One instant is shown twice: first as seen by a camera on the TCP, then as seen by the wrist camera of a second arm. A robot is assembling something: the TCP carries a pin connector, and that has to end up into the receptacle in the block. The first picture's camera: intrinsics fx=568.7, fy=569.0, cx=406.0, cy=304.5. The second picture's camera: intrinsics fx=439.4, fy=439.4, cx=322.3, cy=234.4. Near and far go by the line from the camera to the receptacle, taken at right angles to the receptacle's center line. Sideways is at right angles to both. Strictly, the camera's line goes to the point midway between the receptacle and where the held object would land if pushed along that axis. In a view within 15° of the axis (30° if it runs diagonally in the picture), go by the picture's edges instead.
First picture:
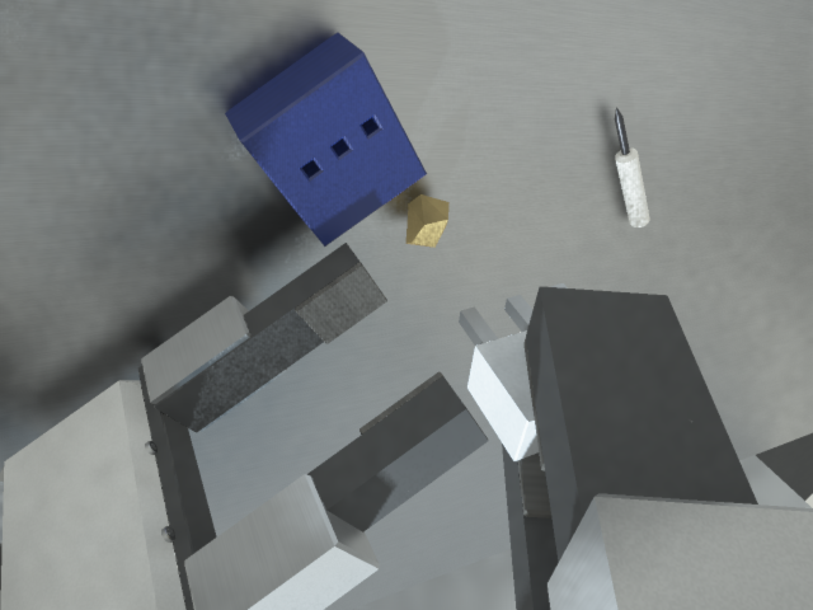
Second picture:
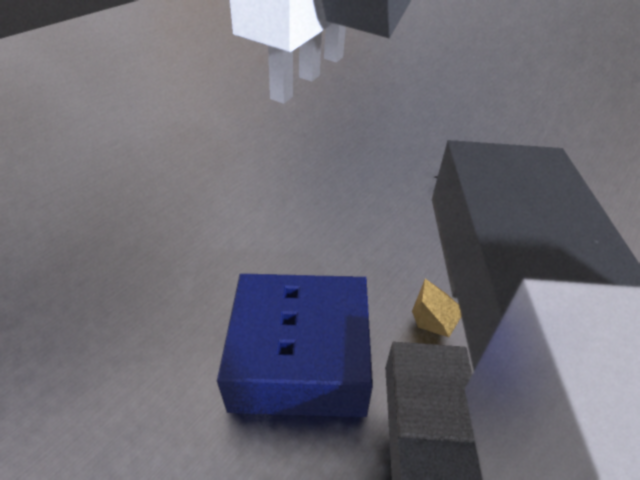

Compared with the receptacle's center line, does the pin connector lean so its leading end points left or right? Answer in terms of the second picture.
Left

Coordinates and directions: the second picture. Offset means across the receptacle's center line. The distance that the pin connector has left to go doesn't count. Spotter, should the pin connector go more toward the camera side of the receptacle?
Yes

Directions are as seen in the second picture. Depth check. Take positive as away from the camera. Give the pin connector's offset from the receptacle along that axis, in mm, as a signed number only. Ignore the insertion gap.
+7.4

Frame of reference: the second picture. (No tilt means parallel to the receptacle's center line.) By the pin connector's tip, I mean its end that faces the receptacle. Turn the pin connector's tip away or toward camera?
toward

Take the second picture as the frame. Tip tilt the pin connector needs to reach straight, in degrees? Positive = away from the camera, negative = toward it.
-3°

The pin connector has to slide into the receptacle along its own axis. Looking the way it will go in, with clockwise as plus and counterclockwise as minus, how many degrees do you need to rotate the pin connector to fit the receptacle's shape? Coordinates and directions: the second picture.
-28°

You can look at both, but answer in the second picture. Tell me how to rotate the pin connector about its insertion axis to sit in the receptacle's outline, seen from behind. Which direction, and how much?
Counterclockwise, 28 degrees
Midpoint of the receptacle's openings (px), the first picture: (341, 148)
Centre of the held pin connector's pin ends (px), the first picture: (512, 302)
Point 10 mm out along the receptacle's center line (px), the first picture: (352, 160)
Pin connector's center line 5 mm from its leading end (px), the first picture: (523, 316)
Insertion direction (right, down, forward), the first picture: [-0.42, -0.59, 0.69]
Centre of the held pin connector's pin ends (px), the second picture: (309, 76)
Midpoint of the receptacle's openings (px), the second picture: (289, 318)
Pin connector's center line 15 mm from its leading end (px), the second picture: (311, 9)
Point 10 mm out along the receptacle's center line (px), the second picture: (287, 301)
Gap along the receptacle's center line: 86.6 mm
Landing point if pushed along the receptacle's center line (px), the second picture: (311, 300)
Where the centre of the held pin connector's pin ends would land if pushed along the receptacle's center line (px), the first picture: (372, 152)

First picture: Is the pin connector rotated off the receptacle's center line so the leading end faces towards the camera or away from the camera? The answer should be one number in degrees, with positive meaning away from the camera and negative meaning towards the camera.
-2

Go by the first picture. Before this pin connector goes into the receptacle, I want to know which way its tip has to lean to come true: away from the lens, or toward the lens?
Away from the lens
